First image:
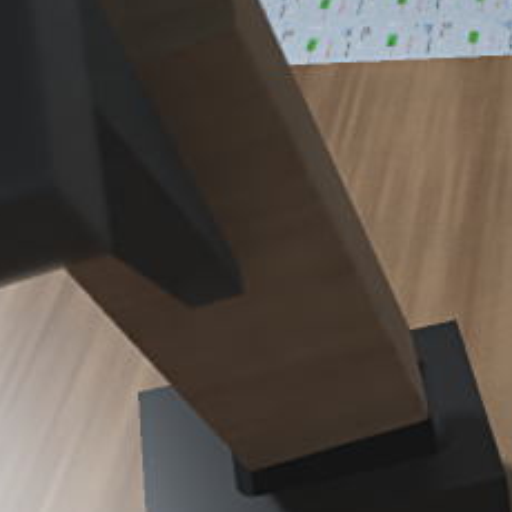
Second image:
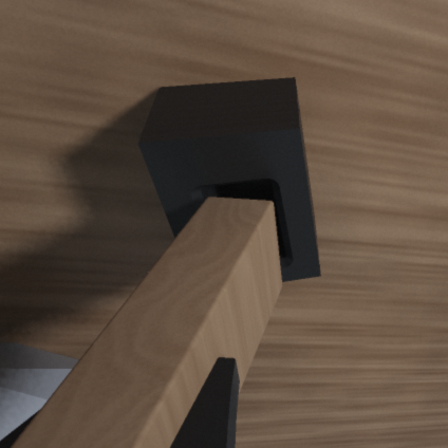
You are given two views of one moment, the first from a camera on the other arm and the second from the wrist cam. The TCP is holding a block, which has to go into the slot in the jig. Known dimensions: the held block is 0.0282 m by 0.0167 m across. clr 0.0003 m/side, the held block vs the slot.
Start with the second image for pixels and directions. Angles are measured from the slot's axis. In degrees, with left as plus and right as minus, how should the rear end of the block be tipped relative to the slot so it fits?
-16°
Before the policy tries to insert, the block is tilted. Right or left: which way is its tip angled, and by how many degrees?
Right, 16 degrees
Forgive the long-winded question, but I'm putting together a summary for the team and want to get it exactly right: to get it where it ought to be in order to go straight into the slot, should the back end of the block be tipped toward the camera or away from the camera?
Away
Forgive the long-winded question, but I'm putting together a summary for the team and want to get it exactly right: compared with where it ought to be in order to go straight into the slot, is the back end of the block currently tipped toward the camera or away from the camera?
Toward
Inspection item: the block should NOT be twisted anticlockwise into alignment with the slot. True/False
False
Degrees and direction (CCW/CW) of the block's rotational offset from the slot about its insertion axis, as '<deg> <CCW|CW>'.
3 CW
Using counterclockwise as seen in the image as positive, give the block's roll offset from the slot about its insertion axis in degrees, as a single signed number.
-3
